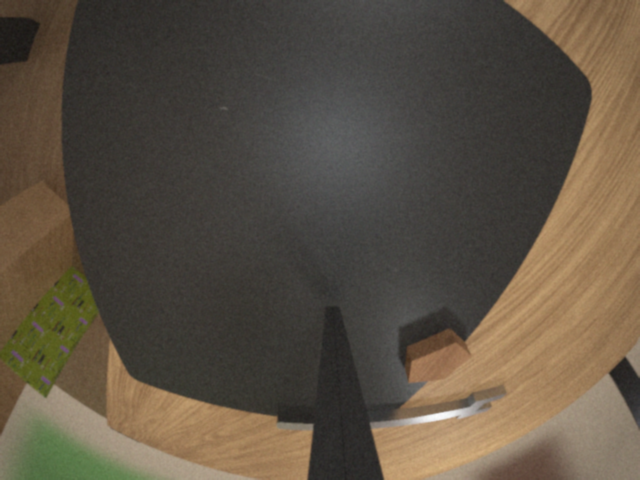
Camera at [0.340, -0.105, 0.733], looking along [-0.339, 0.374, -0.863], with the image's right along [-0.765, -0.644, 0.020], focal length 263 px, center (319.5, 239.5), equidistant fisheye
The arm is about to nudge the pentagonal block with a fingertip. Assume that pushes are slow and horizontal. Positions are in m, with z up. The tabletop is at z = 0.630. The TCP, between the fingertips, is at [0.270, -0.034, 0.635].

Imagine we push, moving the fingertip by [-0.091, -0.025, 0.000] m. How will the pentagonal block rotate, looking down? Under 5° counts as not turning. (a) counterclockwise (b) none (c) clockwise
c
